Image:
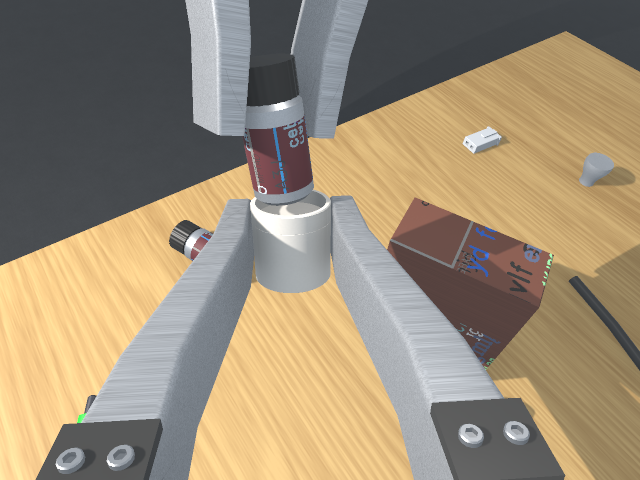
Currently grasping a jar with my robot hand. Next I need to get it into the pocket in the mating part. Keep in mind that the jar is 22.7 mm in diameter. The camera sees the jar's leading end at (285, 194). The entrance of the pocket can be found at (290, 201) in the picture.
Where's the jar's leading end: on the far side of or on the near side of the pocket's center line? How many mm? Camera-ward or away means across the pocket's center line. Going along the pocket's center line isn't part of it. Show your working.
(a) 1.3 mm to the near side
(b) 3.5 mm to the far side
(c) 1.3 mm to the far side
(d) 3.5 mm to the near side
Leading end at (285, 194), pocket at (290, 201)
Gap along the axis ≈ 1.4 mm
Pushed straight in, it lands at (285, 197)
Its miss has a component of 3.4 px to the far side
Scale that way ≈ 0.98 px/mm
Offset = 3.4 / 0.98 = 3.5 mm
Final answer: b

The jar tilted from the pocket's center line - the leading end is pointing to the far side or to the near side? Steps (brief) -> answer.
Leading end at (285, 194)
30 mm back along its center line: (271, 116)
If it were straight, that would be at (281, 114)
The difference has a component of 1.2 px to the near side
At about 0.61 px/mm, that's 1.2 / 0.61 = 2.0 mm
Its tail end leans asin(2.0 / 30) = 4° that way, so its leading end points to the far side
Final answer: far side

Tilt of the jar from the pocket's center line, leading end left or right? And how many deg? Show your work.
Leading end at (285, 194)
30 mm back along its center line: (271, 116)
If it were straight, that would be at (281, 114)
The difference has a component of 10.0 px left
At about 2.86 px/mm, that's 10.0 / 2.86 = 3.5 mm
Its tail end leans asin(3.5 / 30) = 7° that way, so its leading end points right
Final answer: right, 7°
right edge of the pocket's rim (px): (326, 199)
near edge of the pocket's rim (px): (291, 215)
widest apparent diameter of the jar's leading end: 49 px
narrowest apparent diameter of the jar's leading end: 20 px
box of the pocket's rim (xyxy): [255, 188, 326, 215]
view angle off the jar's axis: 65°
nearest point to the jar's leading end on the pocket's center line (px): (290, 197)
